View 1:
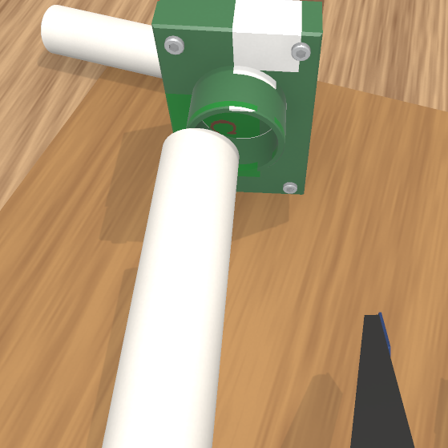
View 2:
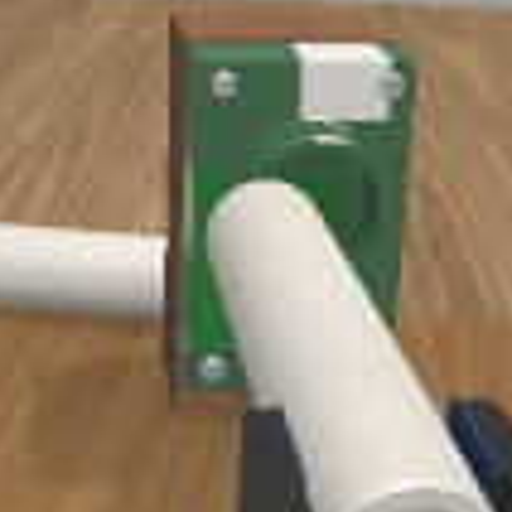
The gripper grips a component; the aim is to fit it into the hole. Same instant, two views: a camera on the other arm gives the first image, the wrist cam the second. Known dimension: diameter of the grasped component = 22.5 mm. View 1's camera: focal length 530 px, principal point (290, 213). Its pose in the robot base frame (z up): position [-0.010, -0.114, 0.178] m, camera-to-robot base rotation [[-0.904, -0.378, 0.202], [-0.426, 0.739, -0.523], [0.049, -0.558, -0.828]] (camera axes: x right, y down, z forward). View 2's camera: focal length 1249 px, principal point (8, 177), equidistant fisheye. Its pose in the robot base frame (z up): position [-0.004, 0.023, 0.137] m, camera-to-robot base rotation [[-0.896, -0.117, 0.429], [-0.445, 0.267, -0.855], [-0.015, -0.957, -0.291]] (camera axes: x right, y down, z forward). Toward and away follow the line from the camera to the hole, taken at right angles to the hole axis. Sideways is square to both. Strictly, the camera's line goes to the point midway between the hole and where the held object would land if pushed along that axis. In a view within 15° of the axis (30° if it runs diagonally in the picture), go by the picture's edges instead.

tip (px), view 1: (201, 154)

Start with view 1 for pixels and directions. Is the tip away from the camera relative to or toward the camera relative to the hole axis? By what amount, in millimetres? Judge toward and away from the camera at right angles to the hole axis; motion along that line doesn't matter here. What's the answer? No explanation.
away, 6.8 mm
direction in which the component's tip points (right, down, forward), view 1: [0.02, -0.83, 0.56]
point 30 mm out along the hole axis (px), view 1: (226, 231)
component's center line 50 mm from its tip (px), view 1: (178, 311)
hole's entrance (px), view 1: (235, 143)
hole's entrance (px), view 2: (317, 208)

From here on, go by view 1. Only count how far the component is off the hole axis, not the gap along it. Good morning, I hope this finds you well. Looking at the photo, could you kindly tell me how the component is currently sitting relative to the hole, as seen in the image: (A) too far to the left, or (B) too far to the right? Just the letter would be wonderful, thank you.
A

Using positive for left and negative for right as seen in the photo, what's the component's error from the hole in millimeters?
+9.4 mm
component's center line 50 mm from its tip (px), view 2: (312, 344)
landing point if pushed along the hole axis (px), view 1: (201, 154)
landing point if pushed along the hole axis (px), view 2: (263, 235)
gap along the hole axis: 0.2 mm
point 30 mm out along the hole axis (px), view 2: (351, 264)
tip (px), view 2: (263, 236)
